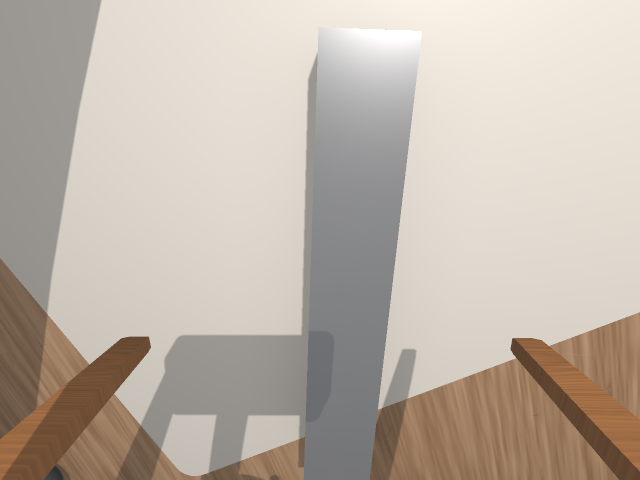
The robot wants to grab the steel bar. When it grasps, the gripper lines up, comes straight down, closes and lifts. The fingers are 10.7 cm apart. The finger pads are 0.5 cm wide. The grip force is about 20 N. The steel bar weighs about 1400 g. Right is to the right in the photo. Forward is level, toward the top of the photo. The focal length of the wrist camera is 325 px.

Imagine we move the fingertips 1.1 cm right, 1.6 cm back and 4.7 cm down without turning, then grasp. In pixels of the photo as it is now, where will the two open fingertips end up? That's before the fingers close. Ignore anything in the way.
(234, 310) and (473, 310)

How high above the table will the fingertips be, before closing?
2.4 cm

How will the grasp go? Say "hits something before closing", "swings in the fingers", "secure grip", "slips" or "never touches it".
never touches it
